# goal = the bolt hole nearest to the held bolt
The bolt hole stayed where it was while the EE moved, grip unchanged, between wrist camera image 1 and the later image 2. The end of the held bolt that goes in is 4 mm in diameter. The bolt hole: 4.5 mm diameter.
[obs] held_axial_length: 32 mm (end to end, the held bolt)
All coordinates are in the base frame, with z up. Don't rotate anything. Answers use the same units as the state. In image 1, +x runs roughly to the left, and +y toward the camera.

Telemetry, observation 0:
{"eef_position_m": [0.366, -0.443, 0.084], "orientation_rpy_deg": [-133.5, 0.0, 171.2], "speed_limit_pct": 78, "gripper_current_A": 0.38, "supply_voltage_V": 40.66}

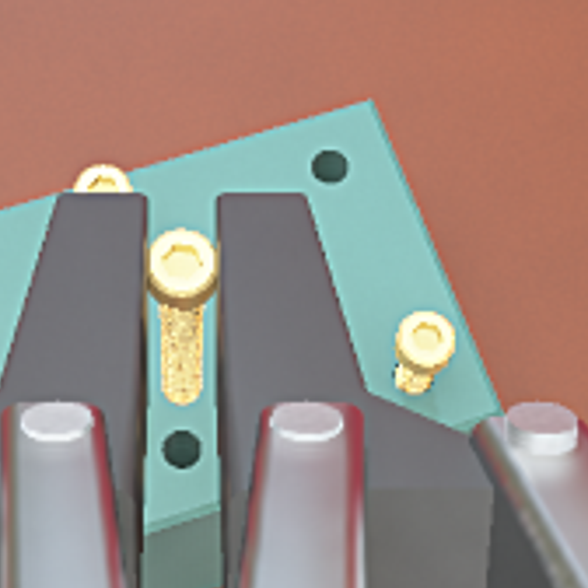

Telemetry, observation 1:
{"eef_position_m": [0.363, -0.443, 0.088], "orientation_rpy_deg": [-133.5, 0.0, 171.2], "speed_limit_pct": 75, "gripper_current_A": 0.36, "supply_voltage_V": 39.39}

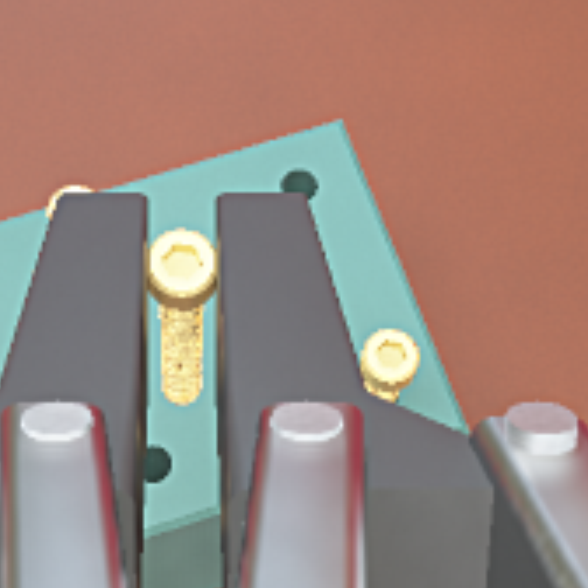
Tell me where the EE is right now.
[0.363, -0.443, 0.088]
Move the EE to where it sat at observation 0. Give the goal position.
[0.366, -0.443, 0.084]
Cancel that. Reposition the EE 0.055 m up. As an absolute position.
[0.363, -0.443, 0.143]
